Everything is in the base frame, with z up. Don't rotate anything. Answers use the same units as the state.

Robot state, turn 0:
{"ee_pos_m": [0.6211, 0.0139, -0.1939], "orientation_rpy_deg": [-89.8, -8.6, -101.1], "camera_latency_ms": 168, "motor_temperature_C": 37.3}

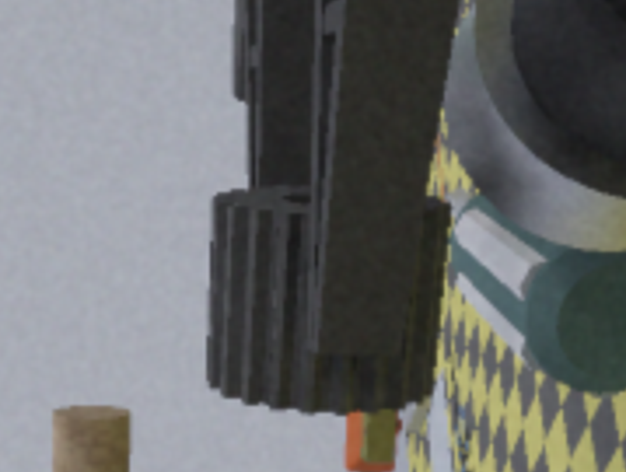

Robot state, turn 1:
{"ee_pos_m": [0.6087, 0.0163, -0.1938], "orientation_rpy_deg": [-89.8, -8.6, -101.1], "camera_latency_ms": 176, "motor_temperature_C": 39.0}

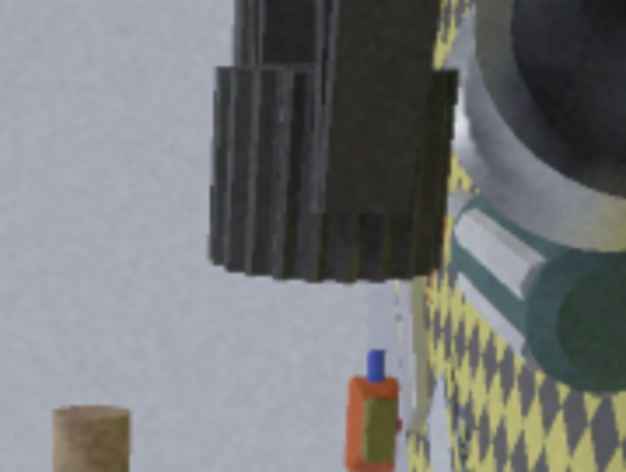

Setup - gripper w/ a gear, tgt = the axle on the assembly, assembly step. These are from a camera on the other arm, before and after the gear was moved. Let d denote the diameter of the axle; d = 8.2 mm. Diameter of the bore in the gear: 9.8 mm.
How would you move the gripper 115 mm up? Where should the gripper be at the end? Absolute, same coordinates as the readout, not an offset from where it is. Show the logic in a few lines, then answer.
Now at [0.6087, 0.0163, -0.1938]
Move by [0.0000, 0.0000, 0.1150]
x: 0.6087 + 0.0000 = 0.6087
y: 0.0163 + 0.0000 = 0.0163
z: -0.1938 + 0.1150 = -0.0788
Final answer: [0.6087, 0.0163, -0.0788]
